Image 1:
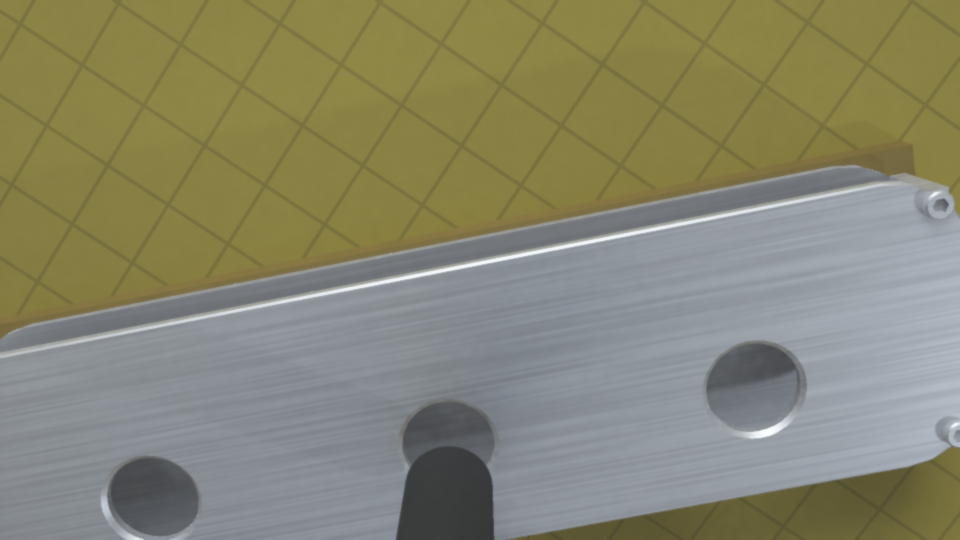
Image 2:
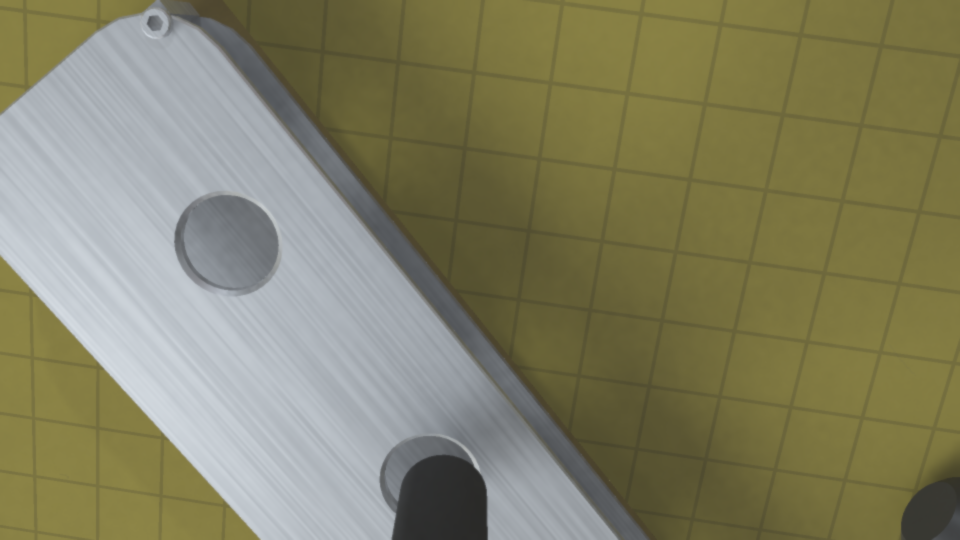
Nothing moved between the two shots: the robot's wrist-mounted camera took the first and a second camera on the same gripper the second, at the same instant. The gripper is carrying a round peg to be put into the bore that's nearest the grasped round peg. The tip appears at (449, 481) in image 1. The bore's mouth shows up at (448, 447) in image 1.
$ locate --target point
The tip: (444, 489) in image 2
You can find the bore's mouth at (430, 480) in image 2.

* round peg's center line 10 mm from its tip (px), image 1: (447, 508)
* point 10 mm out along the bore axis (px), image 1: (446, 470)
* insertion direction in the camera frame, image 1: [0.00, -0.24, 0.97]
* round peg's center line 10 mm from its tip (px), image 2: (441, 517)
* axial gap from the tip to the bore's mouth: 7 mm
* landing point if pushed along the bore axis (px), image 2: (445, 471)
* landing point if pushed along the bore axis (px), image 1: (450, 463)
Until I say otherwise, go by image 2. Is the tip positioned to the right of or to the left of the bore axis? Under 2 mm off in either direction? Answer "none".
right
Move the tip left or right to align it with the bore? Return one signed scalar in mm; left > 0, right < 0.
3
